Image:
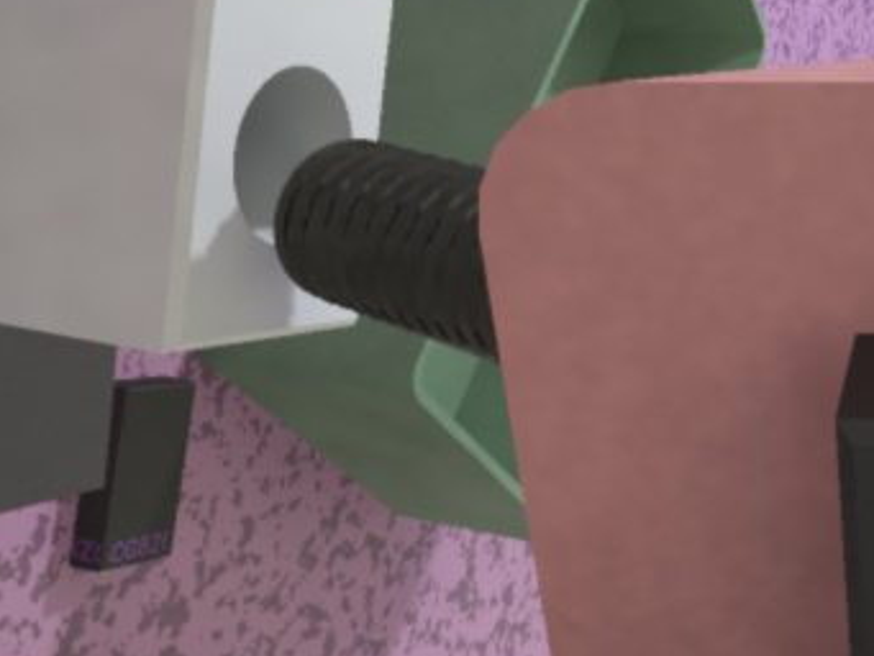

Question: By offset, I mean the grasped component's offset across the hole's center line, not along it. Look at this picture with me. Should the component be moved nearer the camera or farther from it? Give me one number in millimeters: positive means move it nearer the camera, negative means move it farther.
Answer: +3 mm
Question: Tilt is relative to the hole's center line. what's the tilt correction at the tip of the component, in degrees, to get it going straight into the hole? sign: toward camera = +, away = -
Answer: +19.6°
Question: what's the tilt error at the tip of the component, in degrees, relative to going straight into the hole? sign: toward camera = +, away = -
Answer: -19.6°
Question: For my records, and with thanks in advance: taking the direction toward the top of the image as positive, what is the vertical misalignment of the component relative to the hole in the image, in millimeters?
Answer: -6 mm
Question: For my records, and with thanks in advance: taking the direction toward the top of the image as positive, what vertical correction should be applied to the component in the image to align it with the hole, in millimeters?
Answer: +6 mm
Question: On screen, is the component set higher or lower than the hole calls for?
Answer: lower
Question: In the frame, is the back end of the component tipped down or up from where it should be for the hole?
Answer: down
